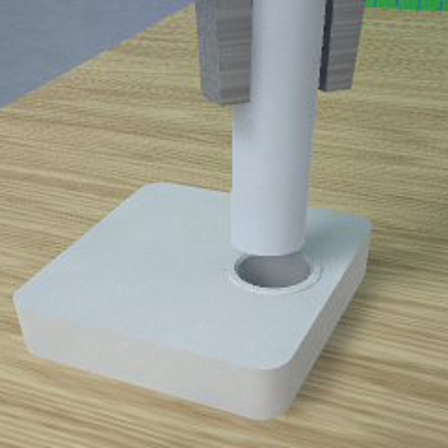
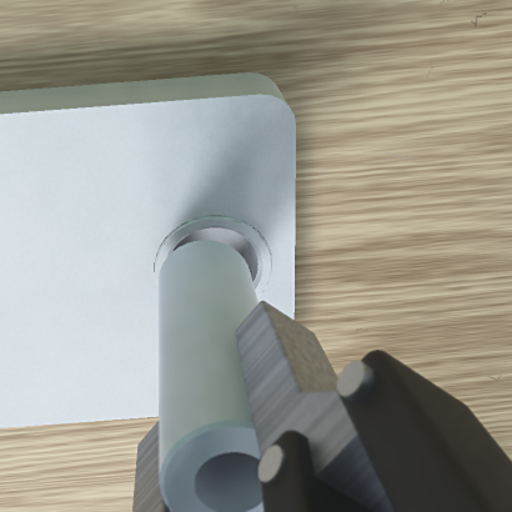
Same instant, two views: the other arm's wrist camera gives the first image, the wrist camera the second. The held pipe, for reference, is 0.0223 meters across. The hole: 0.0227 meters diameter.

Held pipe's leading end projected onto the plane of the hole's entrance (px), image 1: (267, 262)
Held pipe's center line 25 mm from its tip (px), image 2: (212, 341)
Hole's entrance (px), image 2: (213, 269)
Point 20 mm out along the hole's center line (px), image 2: (222, 318)
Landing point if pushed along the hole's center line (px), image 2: (201, 265)
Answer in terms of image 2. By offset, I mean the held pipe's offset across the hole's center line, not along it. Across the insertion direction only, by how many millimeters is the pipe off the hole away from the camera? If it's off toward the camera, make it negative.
-2 mm
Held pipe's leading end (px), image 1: (267, 240)
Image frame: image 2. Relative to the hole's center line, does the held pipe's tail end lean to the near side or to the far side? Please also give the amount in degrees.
5° to the near side
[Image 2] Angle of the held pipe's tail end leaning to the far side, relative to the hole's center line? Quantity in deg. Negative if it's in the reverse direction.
-5
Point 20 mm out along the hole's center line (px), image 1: (276, 203)
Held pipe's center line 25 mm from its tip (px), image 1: (272, 153)
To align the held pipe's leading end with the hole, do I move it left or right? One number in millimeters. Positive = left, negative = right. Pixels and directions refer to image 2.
-3
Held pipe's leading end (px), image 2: (204, 282)
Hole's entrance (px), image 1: (274, 266)
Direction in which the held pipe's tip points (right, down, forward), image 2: [0.00, -0.32, 0.95]
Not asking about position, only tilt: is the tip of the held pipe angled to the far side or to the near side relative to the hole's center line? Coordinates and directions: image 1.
Near side
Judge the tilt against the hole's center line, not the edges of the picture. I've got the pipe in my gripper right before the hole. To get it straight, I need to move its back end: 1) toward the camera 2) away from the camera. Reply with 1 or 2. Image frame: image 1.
1
